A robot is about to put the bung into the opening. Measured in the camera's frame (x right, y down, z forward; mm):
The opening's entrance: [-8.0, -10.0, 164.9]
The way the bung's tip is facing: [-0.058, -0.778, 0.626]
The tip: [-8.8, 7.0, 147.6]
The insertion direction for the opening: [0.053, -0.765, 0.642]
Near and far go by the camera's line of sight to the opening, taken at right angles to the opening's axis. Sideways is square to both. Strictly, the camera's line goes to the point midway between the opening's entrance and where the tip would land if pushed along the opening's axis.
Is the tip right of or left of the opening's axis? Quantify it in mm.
Right, 0.2 mm

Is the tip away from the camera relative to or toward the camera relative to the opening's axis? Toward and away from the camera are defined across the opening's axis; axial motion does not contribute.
Toward

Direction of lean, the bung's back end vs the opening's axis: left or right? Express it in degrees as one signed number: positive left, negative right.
-6.5

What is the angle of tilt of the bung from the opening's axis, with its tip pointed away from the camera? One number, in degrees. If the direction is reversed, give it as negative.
-0.5
